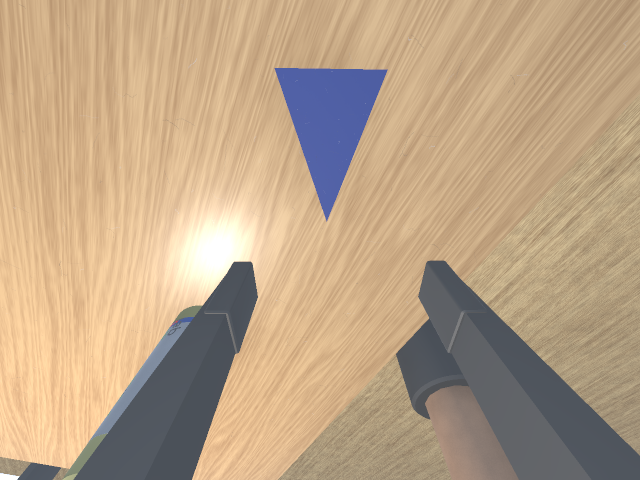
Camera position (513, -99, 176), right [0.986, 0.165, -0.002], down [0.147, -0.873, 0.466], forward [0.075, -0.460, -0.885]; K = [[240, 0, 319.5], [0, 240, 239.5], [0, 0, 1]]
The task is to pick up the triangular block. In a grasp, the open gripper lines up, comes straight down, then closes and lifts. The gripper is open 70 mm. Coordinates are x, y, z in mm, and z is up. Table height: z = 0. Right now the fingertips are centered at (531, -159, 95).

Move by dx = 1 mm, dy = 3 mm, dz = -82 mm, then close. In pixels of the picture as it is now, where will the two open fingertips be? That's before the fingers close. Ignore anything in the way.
(284, 207) and (381, 207)

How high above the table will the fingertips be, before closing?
13 mm

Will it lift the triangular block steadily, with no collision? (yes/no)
yes

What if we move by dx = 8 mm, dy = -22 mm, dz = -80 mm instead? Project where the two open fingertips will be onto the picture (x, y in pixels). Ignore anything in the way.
(290, 240) and (382, 240)

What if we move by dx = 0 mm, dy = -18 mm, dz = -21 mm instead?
(263, 283) and (395, 282)

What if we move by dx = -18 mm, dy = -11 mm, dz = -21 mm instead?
(228, 268) and (364, 268)
